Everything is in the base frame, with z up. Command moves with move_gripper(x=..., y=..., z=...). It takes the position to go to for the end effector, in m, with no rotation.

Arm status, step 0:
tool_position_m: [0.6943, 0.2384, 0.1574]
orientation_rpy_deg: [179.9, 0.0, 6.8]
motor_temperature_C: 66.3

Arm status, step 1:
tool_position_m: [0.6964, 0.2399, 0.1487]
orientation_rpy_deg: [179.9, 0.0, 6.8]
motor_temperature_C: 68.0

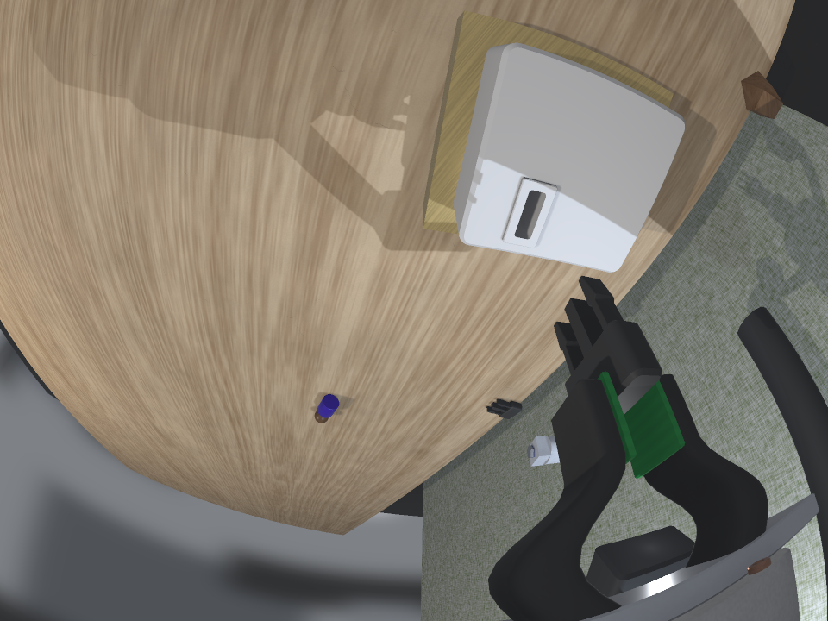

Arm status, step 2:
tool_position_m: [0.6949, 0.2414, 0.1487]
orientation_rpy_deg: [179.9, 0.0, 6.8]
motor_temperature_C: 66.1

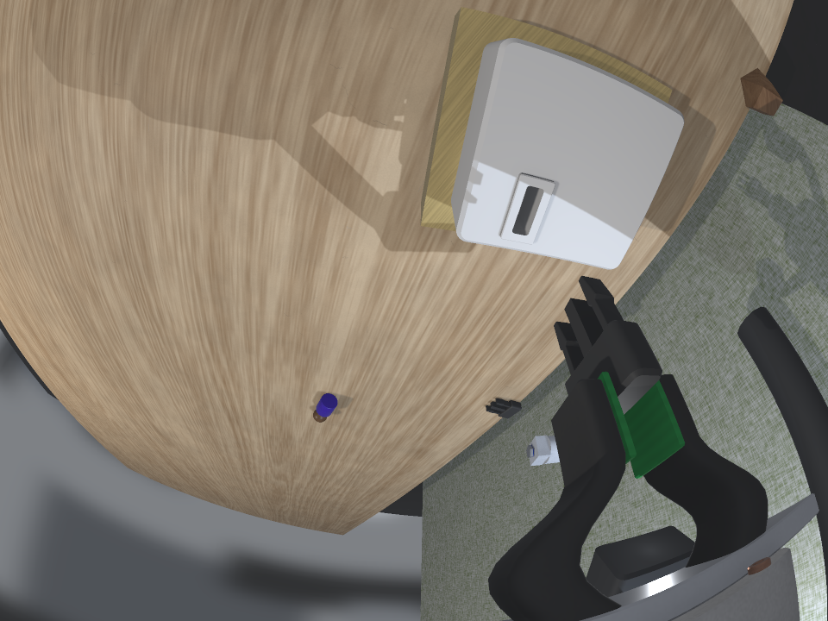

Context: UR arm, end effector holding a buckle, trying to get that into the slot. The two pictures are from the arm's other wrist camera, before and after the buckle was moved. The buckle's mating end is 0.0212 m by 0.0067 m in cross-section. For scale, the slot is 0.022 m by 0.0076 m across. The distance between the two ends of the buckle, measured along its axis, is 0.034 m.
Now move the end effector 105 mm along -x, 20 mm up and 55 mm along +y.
move_gripper(x=0.5899, y=0.2964, z=0.1687)
